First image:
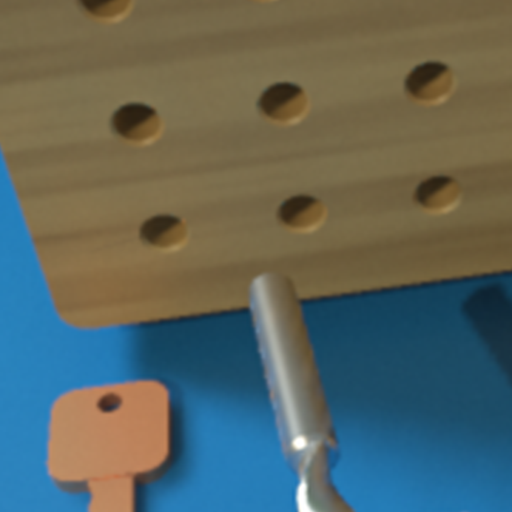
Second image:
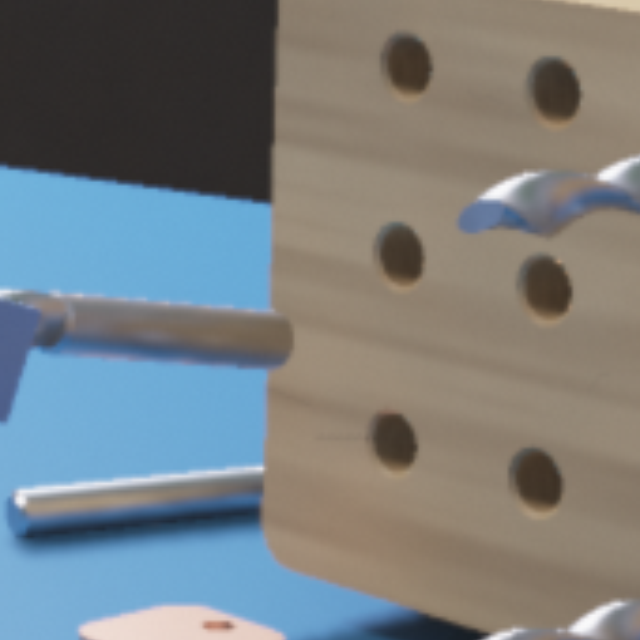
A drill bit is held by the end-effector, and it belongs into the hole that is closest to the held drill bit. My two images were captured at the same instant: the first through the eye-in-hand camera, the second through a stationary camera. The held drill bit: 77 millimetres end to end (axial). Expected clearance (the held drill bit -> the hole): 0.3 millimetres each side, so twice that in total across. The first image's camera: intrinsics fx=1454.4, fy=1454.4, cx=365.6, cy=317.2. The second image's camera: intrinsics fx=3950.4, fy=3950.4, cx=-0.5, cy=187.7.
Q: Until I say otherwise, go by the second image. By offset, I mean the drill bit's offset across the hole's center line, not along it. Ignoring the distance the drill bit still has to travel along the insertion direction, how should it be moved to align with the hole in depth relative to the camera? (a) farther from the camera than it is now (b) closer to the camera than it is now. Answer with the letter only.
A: b
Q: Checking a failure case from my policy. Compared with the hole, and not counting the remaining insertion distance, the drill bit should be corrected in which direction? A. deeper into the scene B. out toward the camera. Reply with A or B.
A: B
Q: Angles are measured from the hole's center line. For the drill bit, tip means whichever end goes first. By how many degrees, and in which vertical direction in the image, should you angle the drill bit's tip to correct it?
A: 9° up
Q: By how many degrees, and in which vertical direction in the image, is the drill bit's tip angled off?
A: 9° down
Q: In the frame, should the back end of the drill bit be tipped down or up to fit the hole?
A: down
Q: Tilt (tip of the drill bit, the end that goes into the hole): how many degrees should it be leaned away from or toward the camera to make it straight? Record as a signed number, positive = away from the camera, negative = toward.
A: -9°
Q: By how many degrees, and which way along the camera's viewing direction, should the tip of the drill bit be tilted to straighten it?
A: 9° toward the camera
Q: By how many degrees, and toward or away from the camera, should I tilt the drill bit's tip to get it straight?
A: 9 degrees, toward the camera.
